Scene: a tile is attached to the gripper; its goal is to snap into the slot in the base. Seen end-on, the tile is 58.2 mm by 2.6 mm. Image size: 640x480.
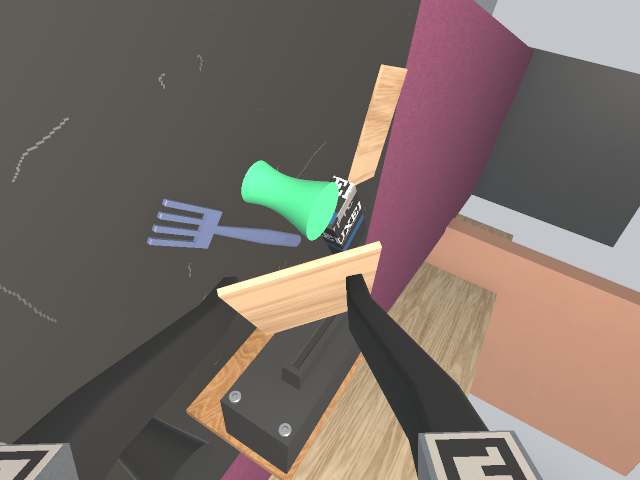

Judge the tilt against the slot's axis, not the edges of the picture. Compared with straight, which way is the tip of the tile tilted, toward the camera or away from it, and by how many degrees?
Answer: Away from the camera, 25.9°
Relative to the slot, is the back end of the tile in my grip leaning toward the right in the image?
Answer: No
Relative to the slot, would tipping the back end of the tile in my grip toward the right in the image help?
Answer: Yes
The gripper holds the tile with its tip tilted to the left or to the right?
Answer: The tip is tilted to the right.
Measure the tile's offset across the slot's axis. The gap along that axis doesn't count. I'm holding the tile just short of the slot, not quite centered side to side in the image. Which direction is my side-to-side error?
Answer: Leftward.
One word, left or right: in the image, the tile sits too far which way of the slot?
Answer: left
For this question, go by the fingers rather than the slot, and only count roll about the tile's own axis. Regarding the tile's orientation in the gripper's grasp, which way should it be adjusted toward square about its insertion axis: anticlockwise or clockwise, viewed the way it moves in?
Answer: Clockwise
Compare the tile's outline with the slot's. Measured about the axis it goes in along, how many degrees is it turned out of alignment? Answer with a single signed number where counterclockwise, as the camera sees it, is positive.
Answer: -42.6 degrees
